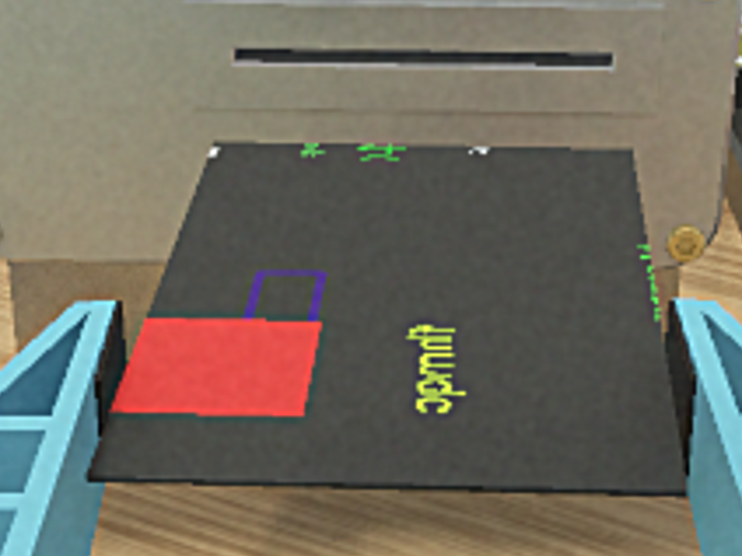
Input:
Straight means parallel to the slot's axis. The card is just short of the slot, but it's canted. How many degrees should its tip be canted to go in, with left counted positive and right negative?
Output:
+2°
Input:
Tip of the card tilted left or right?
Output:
Right
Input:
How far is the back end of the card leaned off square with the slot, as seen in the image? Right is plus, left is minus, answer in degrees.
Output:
-2°
